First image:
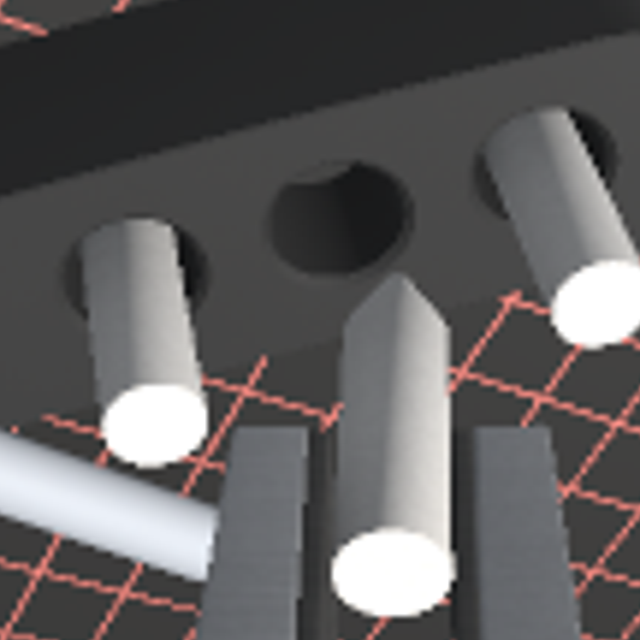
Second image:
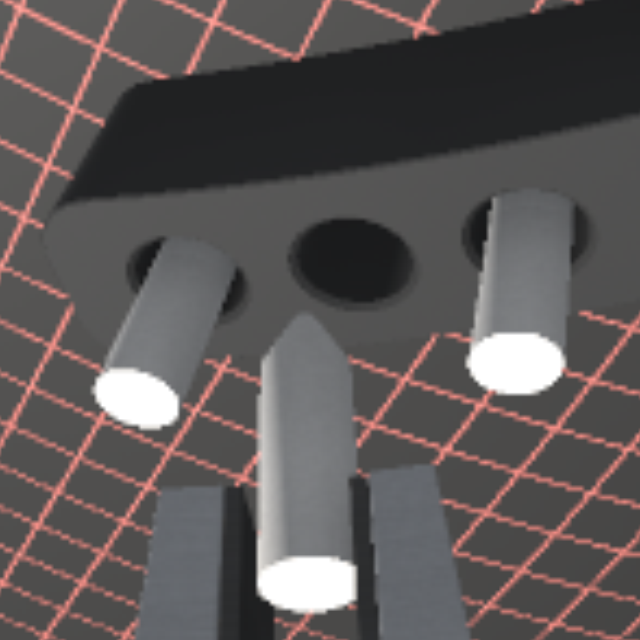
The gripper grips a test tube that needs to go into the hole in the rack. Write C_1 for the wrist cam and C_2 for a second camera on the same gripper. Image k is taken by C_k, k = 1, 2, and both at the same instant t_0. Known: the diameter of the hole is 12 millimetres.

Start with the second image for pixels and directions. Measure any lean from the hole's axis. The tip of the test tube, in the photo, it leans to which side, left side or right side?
left
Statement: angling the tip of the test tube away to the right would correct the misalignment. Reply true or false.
true
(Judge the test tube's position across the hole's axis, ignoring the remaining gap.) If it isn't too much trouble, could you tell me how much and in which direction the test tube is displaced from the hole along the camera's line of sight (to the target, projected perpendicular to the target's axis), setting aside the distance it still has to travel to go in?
1.0 mm away from the camera
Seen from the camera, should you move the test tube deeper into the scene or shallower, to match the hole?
Shallower
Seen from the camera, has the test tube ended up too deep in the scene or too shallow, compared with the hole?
Too deep
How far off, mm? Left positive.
3.1 mm
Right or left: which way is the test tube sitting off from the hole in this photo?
left
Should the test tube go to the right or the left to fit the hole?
It should go to the right.
